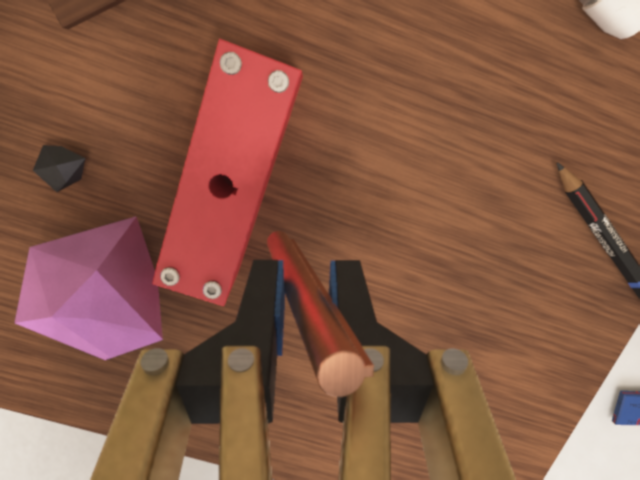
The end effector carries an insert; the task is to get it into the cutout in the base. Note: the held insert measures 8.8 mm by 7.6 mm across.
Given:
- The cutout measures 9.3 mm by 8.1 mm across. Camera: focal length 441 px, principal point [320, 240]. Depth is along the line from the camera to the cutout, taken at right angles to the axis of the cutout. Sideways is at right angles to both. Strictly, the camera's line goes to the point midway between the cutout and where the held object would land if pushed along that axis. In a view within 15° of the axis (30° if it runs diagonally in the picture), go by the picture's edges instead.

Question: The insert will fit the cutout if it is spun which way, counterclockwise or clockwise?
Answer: clockwise

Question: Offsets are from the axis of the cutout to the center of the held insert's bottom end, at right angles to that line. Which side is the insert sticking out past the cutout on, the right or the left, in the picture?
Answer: right

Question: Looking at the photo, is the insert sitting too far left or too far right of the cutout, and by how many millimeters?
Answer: Too far right, 24.8 mm

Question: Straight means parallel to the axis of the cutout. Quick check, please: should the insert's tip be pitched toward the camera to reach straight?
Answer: Yes

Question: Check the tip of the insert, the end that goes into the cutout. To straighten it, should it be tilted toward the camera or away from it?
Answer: Toward the camera

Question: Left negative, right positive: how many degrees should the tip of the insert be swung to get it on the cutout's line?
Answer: 7.4°

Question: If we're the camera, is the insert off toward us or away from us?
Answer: away from us

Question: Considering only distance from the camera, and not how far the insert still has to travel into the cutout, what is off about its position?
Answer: It is too far from the camera
